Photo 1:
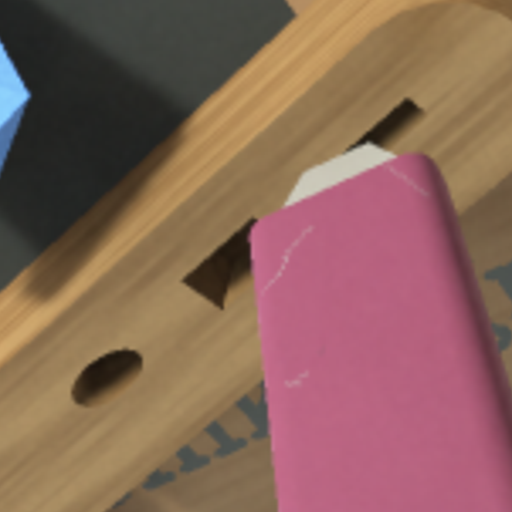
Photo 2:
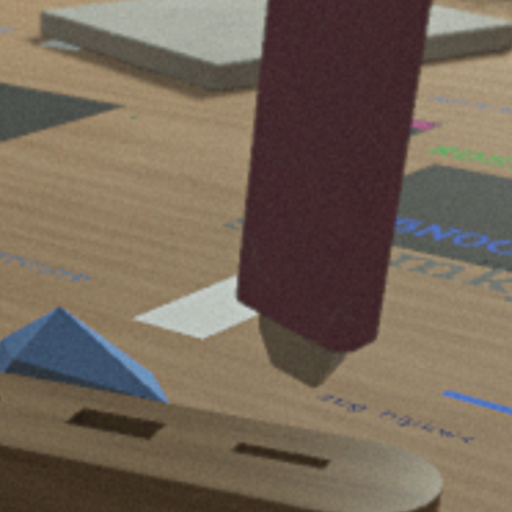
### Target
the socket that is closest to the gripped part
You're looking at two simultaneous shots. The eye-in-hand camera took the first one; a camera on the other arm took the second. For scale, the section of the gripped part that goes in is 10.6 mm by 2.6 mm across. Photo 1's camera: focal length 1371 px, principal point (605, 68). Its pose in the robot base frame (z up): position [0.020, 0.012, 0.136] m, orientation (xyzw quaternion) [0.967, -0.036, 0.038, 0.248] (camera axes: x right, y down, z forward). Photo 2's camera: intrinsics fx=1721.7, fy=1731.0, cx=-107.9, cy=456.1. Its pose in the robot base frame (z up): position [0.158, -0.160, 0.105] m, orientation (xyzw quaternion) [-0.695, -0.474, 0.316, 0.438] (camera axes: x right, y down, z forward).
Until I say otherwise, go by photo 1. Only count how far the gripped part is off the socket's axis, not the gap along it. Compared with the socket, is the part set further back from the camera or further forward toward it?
Further forward
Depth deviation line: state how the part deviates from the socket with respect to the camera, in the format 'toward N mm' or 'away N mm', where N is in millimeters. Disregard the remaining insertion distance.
toward 2.4 mm
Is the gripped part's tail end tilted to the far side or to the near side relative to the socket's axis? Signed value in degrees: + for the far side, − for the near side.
1
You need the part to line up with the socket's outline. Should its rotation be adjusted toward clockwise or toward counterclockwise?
It should be adjusted toward counterclockwise.
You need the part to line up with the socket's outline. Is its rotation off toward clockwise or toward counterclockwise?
It's off toward clockwise.
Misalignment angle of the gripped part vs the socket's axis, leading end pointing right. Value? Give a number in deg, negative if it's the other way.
-11
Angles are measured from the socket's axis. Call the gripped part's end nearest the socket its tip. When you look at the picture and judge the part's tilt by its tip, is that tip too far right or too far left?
The tip is too far left.
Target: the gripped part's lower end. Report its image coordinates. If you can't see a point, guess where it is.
(340, 163)
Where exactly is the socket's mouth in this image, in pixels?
(378, 141)
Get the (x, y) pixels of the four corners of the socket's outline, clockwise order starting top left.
(328, 166), (407, 96), (429, 115), (350, 183)
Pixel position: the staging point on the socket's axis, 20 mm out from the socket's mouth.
(365, 266)
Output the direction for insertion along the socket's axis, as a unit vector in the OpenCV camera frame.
[-0.09, -0.48, 0.87]
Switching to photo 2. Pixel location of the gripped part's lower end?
(296, 374)
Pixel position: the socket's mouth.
(280, 455)
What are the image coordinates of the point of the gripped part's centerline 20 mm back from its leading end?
(318, 217)
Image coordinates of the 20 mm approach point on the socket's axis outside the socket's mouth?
(293, 288)
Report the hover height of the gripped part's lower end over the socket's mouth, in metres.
0.0084
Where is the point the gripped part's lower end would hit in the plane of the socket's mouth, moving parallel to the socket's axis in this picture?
(291, 442)
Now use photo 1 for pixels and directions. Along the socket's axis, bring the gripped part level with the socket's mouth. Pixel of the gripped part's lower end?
(346, 115)
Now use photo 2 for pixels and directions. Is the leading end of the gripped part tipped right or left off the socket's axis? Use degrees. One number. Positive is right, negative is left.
-3
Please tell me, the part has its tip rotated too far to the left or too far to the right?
Too far to the left.
